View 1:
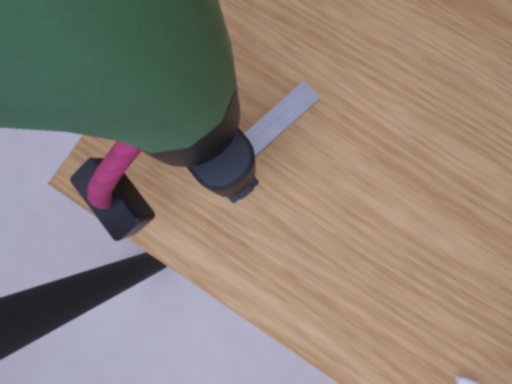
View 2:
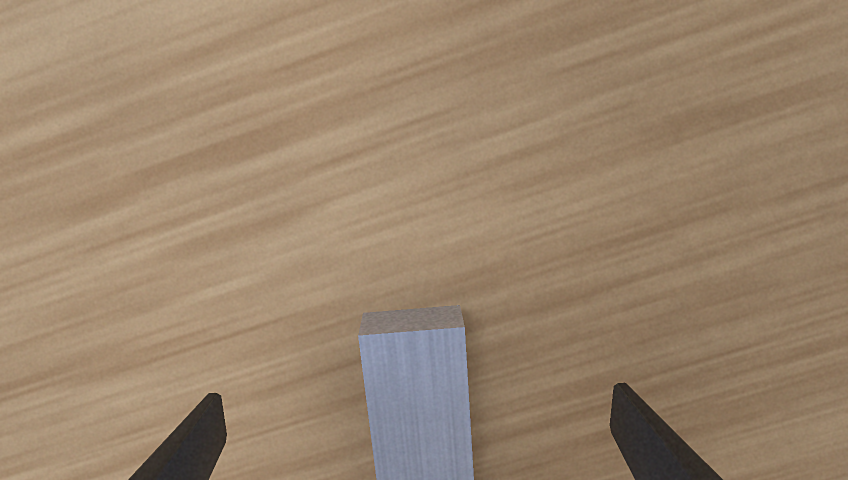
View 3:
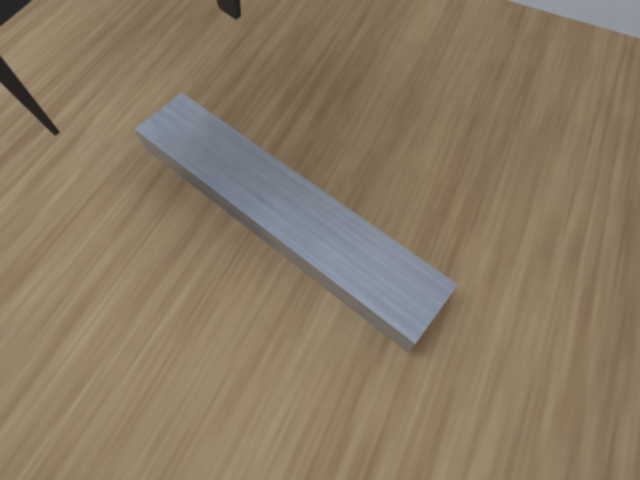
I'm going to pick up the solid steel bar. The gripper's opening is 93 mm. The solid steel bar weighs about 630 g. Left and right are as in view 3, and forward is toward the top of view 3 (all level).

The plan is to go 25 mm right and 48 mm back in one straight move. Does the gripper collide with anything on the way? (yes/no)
no
